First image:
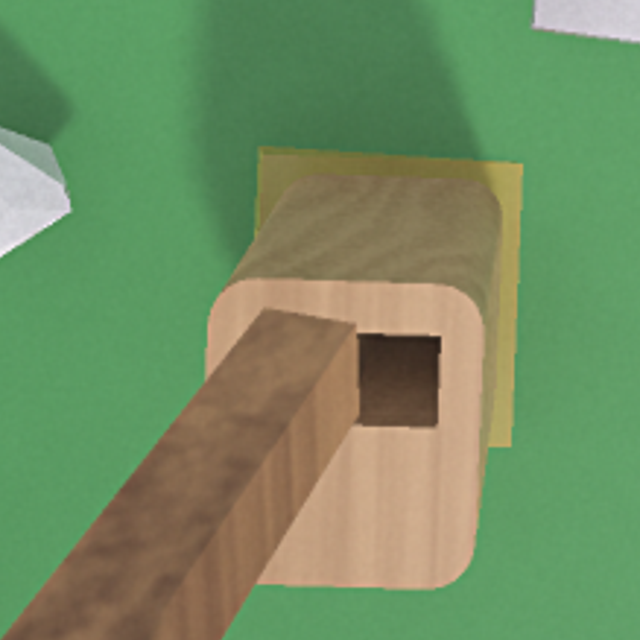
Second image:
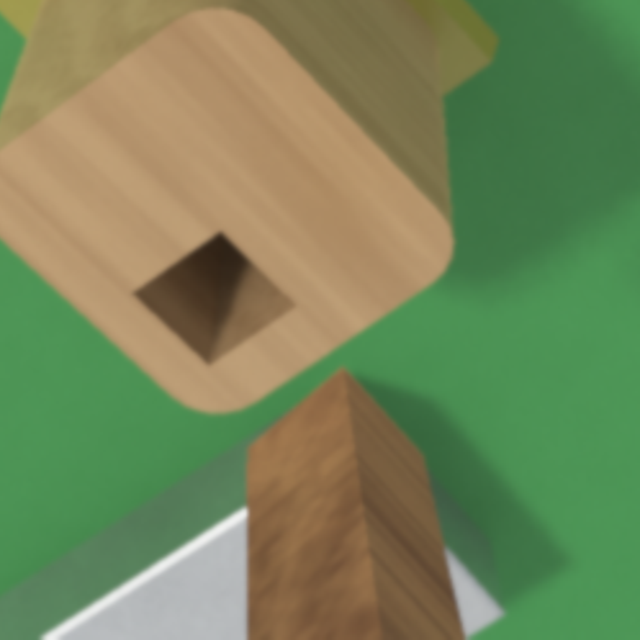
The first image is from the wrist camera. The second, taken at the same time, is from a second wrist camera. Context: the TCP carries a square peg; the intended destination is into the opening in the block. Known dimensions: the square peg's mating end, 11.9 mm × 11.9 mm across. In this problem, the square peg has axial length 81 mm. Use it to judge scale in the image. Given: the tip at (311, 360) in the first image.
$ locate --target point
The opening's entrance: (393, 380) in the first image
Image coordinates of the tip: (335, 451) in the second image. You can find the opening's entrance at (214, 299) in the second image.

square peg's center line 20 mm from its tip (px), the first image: (225, 484)
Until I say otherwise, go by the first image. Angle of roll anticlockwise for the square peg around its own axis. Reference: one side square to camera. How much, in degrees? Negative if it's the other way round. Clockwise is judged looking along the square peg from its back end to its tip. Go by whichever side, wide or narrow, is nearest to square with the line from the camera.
32
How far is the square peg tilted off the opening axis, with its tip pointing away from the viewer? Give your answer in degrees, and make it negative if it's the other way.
-16
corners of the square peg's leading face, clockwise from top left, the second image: (247, 448), (342, 366), (422, 455), (328, 536)
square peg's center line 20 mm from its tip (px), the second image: (346, 548)
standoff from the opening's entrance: 0.018 m
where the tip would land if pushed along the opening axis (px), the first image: (340, 293)
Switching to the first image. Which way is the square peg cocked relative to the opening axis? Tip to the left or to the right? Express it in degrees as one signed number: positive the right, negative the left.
10
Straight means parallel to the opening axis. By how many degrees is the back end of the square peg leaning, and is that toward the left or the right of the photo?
10°, toward the left.
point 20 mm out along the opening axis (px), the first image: (369, 464)
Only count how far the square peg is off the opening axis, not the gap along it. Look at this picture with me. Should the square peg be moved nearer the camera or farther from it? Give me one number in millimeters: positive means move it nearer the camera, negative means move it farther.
-8 mm
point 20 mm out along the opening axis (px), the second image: (197, 431)
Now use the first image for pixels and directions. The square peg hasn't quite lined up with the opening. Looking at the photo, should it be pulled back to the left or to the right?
It should be pulled back to the right.
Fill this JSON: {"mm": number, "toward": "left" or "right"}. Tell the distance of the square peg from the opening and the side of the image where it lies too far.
{"mm": 10, "toward": "left"}
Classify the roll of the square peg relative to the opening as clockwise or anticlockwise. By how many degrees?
0 degrees
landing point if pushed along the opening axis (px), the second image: (338, 329)
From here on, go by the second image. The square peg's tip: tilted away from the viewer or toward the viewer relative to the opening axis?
away
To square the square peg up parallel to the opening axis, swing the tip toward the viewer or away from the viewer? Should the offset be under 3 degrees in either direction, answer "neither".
toward
